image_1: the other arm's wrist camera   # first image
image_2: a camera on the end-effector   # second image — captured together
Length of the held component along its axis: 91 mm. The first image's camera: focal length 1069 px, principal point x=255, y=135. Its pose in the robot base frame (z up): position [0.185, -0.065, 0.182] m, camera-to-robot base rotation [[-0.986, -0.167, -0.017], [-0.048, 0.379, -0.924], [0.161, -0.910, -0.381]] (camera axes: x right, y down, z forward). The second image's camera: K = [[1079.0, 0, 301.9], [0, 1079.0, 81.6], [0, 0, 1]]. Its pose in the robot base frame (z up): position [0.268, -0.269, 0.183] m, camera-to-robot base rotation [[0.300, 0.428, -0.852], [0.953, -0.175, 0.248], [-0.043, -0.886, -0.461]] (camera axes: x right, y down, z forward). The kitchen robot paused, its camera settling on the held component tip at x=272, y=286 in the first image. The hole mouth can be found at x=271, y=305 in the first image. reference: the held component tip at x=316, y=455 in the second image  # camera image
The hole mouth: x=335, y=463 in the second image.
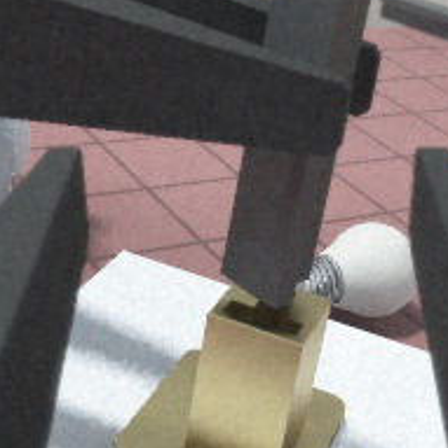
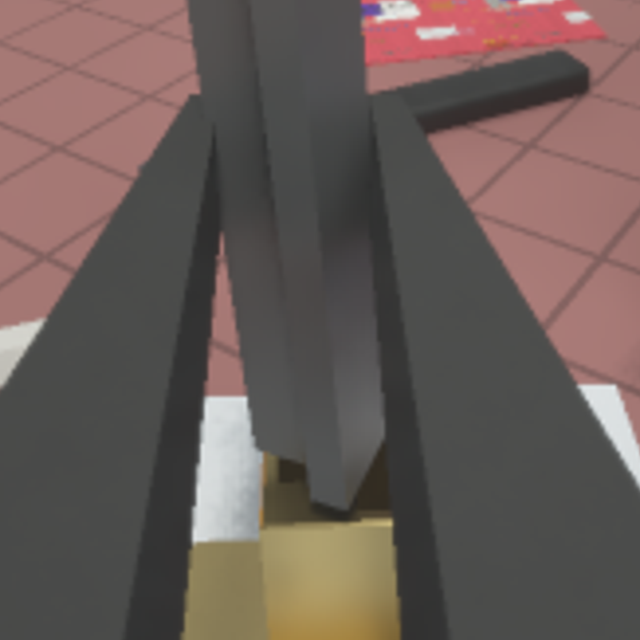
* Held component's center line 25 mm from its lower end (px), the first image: x=297, y=166
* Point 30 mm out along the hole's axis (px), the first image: x=299, y=163
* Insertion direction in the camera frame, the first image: [-0.16, 0.91, 0.38]
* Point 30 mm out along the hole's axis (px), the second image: x=328, y=273
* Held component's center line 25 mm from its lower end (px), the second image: x=298, y=297
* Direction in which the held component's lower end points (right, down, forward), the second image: [0.09, 0.88, 0.46]
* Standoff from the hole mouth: 3 mm
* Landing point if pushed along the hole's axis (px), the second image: x=317, y=470
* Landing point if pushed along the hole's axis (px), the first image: x=270, y=298
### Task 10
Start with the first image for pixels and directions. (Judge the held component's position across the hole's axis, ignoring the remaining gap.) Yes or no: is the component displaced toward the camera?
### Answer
No
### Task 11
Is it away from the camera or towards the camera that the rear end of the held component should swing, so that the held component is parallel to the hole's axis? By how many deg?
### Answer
3° towards
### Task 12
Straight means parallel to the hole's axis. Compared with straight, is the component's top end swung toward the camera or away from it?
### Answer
The top end is swung away from the camera.
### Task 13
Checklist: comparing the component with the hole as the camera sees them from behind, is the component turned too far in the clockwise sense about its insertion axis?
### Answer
Yes
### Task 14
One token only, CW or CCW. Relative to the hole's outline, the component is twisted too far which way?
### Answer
CW
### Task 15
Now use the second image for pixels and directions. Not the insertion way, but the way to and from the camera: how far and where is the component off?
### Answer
1 mm too close to the camera
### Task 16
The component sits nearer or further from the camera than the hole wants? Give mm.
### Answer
Nearer, 1 mm.
